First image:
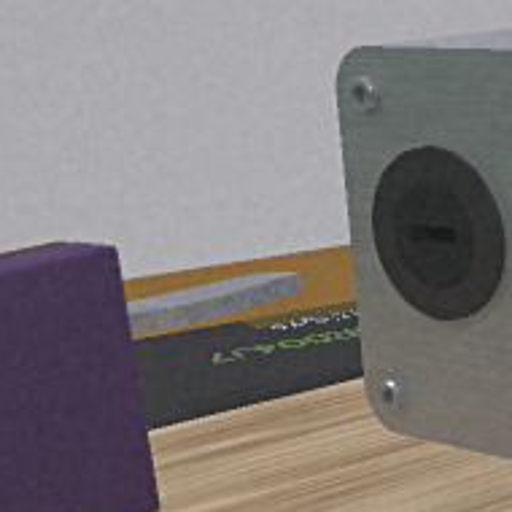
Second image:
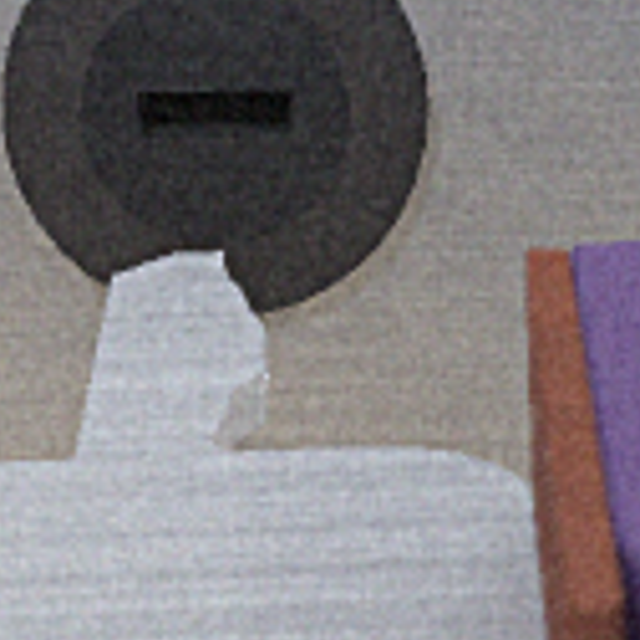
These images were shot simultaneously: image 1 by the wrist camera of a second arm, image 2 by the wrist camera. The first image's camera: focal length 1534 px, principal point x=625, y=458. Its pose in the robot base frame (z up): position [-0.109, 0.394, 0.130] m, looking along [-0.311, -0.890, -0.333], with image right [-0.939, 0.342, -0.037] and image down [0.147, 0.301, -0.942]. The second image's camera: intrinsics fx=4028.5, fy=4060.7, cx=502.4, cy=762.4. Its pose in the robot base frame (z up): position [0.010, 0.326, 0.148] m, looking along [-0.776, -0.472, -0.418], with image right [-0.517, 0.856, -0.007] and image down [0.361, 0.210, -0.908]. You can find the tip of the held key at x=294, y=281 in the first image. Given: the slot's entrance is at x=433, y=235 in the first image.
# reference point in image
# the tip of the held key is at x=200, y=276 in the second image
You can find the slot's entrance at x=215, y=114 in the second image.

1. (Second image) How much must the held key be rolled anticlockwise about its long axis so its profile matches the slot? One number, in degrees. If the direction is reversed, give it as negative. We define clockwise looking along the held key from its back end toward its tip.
-2
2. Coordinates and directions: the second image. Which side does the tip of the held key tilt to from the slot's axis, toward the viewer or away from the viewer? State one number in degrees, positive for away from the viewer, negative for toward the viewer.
1
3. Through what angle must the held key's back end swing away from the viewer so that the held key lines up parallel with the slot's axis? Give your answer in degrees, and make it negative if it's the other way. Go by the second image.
1
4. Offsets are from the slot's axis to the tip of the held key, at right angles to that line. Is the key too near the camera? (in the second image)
No
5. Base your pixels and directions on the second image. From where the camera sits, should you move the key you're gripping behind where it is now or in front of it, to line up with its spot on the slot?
In front
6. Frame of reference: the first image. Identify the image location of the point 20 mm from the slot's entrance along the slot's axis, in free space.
x=308, y=267
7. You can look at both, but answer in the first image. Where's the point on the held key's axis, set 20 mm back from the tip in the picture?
x=142, y=318
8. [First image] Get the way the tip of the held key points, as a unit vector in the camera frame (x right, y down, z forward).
[0.60, -0.27, 0.75]
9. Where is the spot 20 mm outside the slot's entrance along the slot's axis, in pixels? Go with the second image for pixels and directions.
x=200, y=236
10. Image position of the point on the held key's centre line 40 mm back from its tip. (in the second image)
x=155, y=606
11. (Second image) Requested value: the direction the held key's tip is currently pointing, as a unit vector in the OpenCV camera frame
[-0.03, -0.40, 0.92]
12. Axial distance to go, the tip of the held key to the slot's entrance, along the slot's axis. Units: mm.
22 mm
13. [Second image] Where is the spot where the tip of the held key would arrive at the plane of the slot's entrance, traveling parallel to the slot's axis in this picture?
x=216, y=136
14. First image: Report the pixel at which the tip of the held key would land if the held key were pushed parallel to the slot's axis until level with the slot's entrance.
x=434, y=244
